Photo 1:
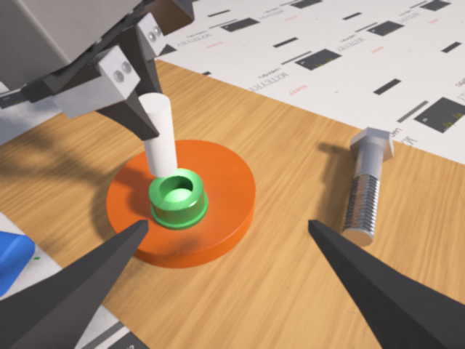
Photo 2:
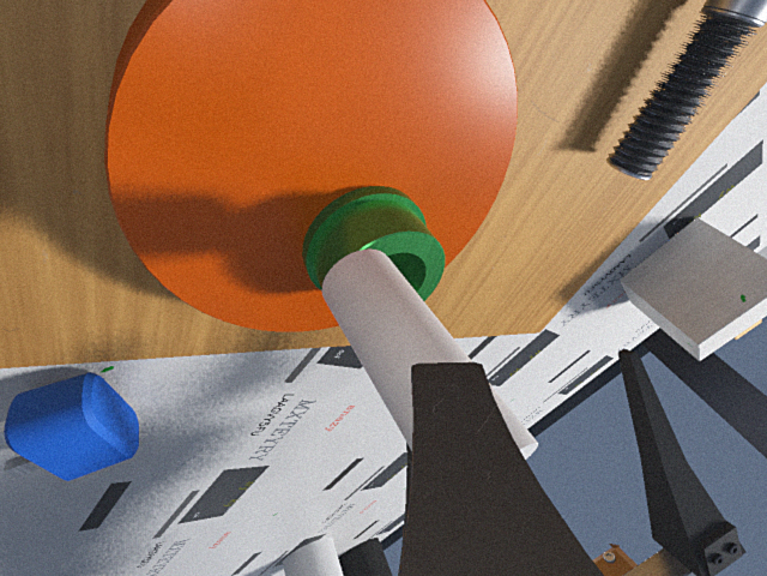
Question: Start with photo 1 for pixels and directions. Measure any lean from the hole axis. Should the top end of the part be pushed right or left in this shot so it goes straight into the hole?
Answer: Left.

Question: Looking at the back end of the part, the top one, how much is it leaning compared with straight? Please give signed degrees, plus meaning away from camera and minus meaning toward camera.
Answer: -2°

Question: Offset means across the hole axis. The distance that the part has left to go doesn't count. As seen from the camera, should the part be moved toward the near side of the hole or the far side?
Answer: near

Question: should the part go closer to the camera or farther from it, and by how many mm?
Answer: closer to the camera, 16 mm

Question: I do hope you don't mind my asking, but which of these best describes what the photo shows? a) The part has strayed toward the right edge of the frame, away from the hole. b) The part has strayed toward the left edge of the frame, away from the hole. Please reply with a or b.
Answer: b

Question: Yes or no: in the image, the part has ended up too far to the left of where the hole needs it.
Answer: Yes
